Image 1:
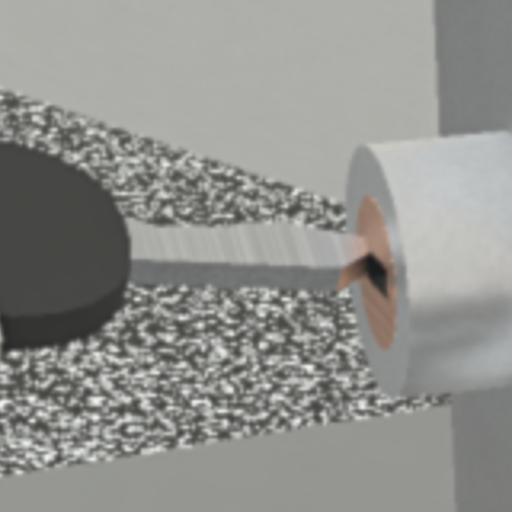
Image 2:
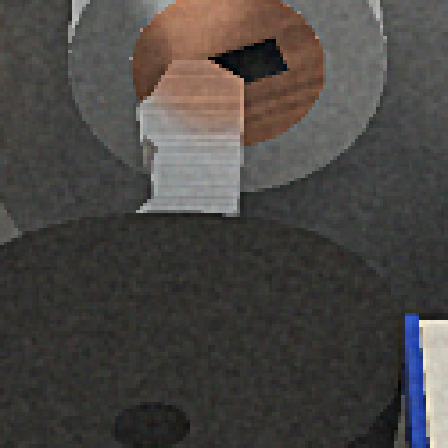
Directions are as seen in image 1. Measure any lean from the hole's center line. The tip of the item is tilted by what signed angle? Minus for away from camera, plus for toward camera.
-3°
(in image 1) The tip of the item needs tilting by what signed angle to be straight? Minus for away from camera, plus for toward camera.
+3°
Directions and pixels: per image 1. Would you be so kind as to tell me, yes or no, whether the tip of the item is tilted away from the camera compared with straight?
Yes
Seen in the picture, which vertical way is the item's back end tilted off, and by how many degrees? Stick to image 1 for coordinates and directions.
Up, 8°
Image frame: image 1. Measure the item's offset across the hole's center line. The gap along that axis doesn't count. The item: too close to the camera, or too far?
Too far
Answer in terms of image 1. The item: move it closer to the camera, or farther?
Closer
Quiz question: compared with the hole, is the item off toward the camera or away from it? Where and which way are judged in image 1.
Away from it
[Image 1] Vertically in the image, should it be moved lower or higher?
Lower
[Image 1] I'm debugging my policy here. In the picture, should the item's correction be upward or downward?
Downward
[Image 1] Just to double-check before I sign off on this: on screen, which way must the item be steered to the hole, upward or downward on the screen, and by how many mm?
Downward, 1 mm
